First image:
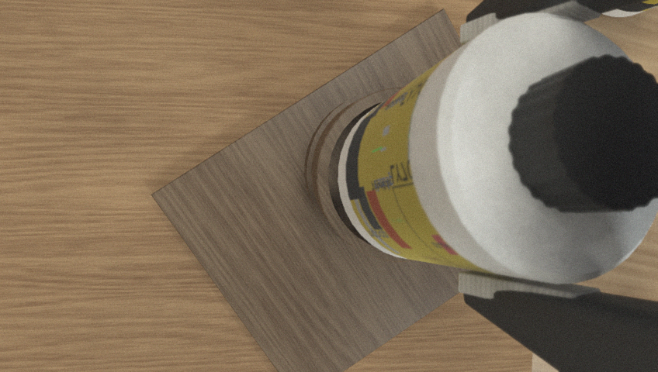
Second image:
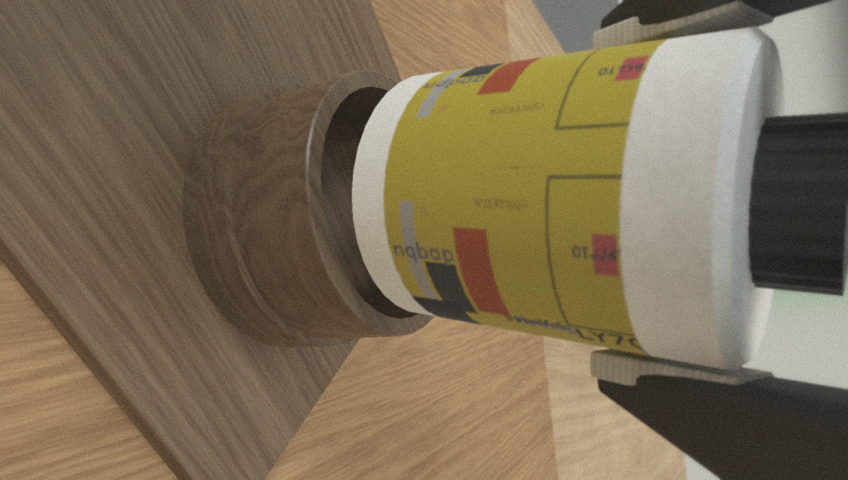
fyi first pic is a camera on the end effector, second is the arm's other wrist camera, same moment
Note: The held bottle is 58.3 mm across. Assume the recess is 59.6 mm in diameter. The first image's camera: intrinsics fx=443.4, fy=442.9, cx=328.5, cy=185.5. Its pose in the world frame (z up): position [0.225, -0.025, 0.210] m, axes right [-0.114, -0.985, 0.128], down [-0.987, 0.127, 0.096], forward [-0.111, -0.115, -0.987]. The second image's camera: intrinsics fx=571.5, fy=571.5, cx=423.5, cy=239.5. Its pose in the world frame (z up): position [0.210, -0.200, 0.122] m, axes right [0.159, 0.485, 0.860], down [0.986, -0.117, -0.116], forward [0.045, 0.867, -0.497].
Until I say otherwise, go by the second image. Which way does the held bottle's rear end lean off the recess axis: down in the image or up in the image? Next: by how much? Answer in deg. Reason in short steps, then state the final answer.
Leading end at (429, 195)
50 mm back along its center line: (632, 200)
If it were straight, that would be at (640, 158)
The difference has a component of 38.7 px down in the image
At about 4.98 px/mm, that's 38.7 / 4.98 = 7.8 mm
Its rear end leans asin(7.8 / 50) = 9° that way, so its leading end points up in the image
=> 9° down
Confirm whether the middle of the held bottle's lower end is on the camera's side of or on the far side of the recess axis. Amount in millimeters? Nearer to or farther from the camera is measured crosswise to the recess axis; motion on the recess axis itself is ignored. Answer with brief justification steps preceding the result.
The second image: leading end at (429, 195), recess at (397, 202)
The first image: leading end at (412, 178), recess at (404, 176)
Let g be the gap along the axis, d the offset away from the second image's camera, and s the offset downward in the second image
s ≈ -0.2 mm
In the second image it looks 8.3 mm out along the axis: 0.85 g + 0.53 d = 8.3
In the first image it looks 3.1 mm out along the axis: 0.3 g - 0.88 d - 0.37 s = 3.1
Solving: g = 9.8 mm, d = -0.1 mm
=> 0.1 mm to the camera's side
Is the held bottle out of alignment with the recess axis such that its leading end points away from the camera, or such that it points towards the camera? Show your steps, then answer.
If it were straight, the held bottle would be seen about 61° from end-on
It's seen about 52° from end-on
Its rear end leans 61 - 52 = 9° towards the camera, so its leading end points away from the camera
=> away
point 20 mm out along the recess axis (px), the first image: (421, 180)
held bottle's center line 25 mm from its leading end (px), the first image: (448, 170)
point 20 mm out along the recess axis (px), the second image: (466, 190)
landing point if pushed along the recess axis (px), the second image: (396, 201)
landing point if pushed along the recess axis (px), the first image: (404, 176)
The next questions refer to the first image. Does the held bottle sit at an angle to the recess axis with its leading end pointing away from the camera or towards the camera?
towards
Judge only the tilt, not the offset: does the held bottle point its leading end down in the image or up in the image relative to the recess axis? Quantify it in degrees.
12° down
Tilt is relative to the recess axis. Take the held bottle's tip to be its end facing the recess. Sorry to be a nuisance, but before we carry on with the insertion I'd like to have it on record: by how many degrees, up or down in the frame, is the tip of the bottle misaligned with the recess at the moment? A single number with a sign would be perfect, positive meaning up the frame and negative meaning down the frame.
-12°
